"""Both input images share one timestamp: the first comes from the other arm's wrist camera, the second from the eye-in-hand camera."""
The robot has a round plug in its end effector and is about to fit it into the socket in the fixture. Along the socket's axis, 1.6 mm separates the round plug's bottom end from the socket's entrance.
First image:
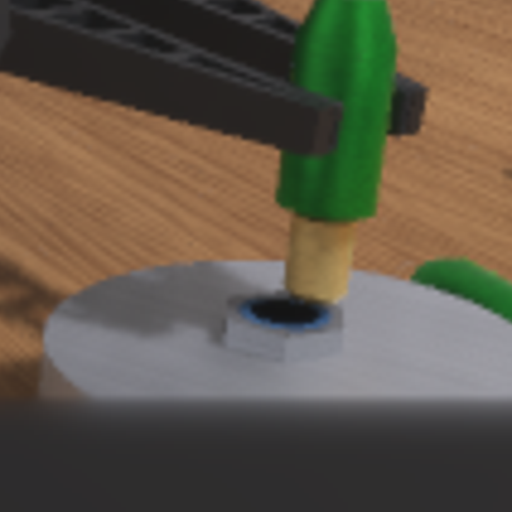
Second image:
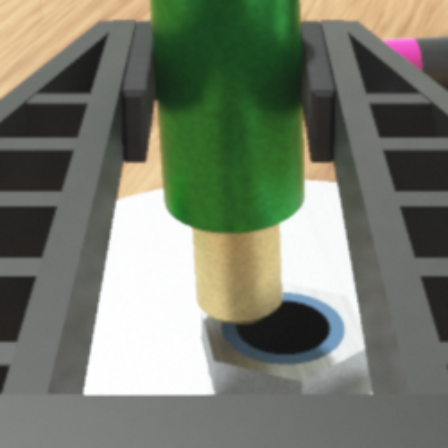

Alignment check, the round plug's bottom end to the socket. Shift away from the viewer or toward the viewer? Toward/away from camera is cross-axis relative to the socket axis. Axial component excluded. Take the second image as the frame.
toward

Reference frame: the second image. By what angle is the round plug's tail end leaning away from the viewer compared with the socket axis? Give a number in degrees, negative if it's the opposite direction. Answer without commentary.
-1

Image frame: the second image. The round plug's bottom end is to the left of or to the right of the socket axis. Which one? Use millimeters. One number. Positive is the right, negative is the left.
-4.8

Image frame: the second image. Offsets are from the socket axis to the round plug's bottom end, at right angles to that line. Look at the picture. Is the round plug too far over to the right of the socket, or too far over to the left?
left
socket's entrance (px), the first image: (285, 312)
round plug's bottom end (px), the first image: (313, 297)
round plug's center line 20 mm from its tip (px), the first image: (330, 166)
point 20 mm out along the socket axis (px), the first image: (299, 180)
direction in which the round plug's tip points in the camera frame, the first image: [-0.13, 0.99, 0.07]
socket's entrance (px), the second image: (283, 326)
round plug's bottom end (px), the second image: (239, 306)
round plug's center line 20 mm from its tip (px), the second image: (232, 146)
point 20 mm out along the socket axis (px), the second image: (287, 165)
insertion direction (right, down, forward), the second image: [-0.01, 0.93, 0.36]
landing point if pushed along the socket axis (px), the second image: (239, 319)
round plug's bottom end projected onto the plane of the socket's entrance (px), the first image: (312, 308)
